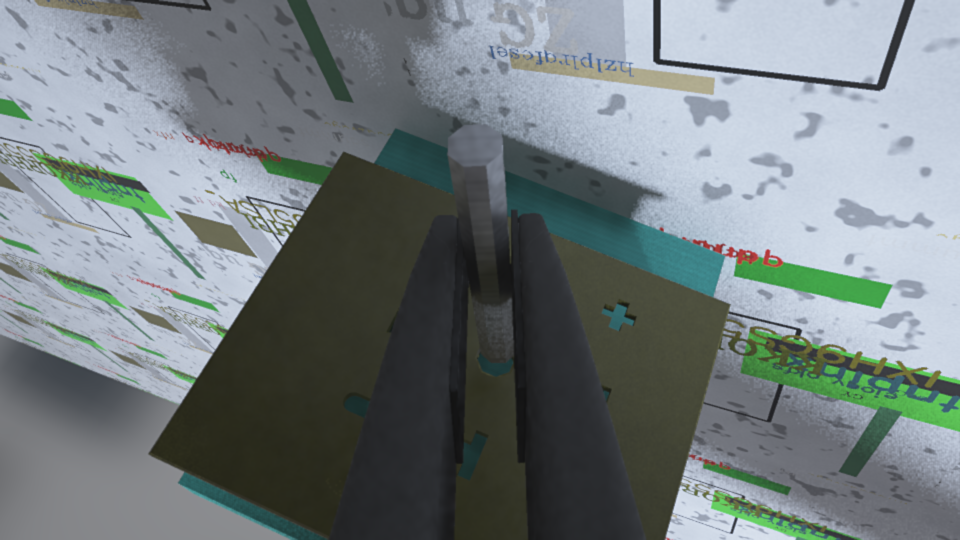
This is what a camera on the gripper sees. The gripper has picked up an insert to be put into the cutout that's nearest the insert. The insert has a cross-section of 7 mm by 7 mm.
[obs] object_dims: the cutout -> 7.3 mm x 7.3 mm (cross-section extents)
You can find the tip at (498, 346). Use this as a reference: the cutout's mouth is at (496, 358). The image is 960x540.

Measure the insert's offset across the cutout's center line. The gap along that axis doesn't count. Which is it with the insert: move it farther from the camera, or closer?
Move it farther from the camera, 0.6 mm.
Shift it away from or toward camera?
Away
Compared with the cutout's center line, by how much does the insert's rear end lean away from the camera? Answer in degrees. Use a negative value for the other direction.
2.0
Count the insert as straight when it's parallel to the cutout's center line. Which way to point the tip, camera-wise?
Away from the camera.
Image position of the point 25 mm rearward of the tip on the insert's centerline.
(491, 283)
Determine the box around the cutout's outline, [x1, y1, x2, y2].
[478, 341, 513, 375]
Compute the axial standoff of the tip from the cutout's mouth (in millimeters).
8.1
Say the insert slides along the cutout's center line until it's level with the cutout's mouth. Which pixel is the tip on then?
(494, 360)
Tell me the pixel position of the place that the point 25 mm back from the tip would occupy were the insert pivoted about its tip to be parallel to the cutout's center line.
(512, 292)
